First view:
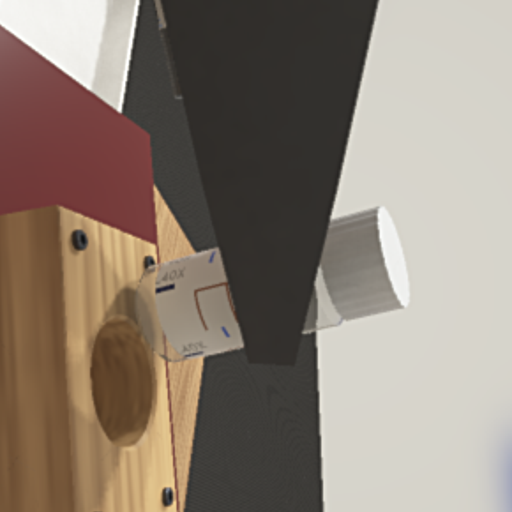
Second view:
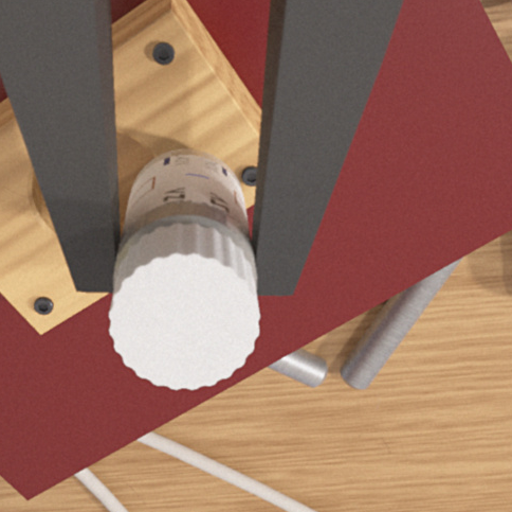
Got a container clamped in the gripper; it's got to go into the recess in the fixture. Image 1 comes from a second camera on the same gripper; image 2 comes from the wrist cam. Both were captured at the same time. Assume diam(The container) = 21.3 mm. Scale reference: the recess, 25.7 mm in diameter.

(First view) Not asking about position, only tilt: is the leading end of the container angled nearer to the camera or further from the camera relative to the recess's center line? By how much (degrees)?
Further, 6°

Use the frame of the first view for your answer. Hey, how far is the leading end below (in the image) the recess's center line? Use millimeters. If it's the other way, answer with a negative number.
-13

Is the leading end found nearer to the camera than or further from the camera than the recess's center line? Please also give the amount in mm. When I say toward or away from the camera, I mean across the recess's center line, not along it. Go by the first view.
Further, 11 mm
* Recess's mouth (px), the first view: x=126, y=381
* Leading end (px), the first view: x=158, y=315
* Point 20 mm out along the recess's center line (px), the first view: x=221, y=370
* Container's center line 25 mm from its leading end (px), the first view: x=263, y=289
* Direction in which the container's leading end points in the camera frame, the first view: [-0.93, 0.23, 0.29]
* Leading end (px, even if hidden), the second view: x=186, y=201
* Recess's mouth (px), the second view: x=99, y=193
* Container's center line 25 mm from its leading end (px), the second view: x=186, y=248
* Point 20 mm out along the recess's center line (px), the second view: x=88, y=243
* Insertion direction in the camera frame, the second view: [-0.05, -0.49, 0.87]
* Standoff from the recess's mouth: 3 mm
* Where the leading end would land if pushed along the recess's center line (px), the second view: x=187, y=193
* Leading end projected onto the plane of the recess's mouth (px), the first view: x=143, y=317

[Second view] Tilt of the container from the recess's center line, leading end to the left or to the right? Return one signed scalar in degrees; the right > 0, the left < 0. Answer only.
1

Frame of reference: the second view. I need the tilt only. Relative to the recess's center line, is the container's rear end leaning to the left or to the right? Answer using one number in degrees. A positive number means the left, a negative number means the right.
1
